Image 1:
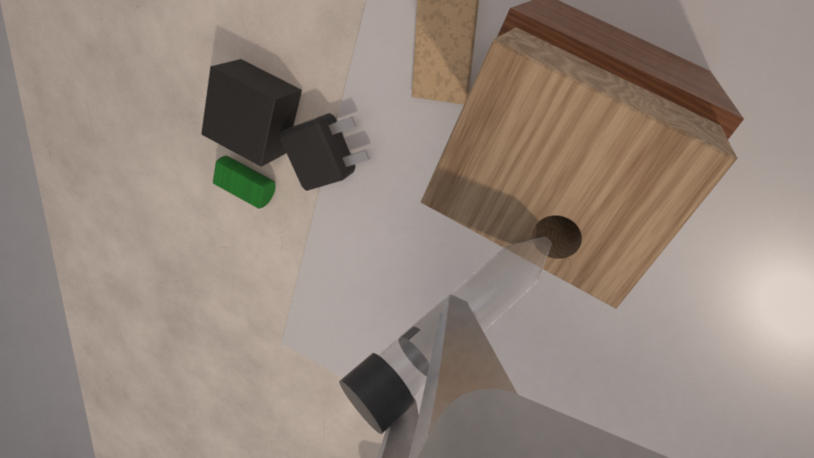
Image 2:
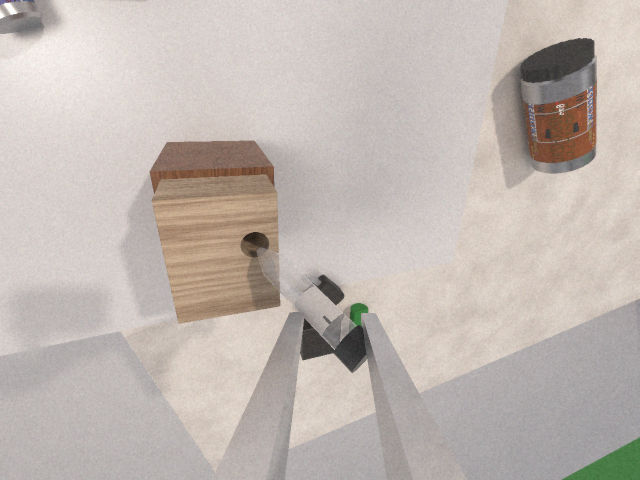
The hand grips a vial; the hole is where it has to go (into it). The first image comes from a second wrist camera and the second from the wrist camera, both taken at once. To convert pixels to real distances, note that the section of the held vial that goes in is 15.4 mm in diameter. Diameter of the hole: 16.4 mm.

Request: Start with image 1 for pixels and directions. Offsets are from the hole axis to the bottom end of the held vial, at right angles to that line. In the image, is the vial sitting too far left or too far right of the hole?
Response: Left
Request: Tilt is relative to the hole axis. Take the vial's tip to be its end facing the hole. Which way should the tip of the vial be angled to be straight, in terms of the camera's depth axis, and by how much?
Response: Away from the camera, 24°
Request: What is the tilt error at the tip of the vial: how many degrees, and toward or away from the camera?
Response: 24° toward the camera
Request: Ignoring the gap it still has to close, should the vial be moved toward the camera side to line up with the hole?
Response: Yes
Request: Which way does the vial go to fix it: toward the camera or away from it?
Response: Toward the camera, 1.3 mm.
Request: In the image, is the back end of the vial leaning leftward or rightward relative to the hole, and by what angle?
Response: Leftward, 25°
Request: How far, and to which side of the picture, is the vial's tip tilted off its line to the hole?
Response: 25° to the right
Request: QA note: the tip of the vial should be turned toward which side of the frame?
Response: Left
